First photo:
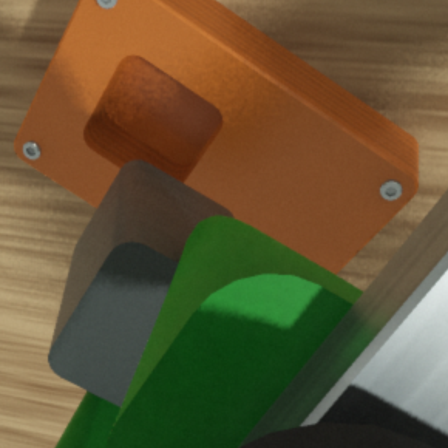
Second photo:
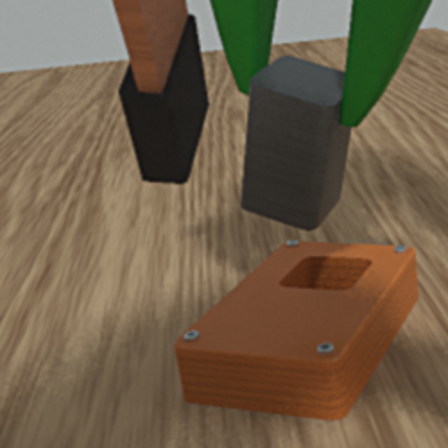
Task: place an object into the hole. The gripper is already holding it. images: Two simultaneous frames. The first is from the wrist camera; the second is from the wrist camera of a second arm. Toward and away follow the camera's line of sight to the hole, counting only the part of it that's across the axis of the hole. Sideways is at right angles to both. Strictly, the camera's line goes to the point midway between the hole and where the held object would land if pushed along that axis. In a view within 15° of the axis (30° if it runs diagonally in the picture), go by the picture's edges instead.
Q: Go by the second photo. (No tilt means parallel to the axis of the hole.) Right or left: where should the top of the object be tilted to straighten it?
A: left
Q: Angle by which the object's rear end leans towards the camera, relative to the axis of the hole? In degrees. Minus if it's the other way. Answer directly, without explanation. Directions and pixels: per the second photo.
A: 15
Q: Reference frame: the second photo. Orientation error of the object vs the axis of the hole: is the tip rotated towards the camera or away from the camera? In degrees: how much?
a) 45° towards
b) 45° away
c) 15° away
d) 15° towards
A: c
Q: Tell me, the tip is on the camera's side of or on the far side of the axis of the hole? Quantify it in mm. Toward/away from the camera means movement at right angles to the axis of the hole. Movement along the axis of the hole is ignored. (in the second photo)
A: Camera's side, 10.7 mm
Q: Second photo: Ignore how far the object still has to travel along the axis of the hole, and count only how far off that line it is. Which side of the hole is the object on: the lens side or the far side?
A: the lens side
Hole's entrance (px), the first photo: [150, 128]
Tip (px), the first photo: [153, 239]
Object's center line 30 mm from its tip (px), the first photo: [153, 301]
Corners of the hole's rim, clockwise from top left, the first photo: [127, 47], [230, 116], [171, 201], [77, 140]
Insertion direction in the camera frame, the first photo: [0.29, -0.60, 0.75]
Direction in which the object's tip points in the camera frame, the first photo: [0.02, -0.46, 0.89]
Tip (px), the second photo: [291, 200]
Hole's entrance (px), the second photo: [326, 272]
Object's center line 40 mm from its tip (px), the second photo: [304, 93]
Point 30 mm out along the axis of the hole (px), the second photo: [317, 195]
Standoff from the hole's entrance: 32.5 mm
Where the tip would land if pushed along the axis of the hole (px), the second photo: [302, 287]
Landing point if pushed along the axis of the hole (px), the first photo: [189, 170]
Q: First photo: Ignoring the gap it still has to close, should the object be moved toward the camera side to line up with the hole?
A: Yes
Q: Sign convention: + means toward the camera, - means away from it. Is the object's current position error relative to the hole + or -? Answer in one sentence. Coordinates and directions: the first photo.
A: The error is -.
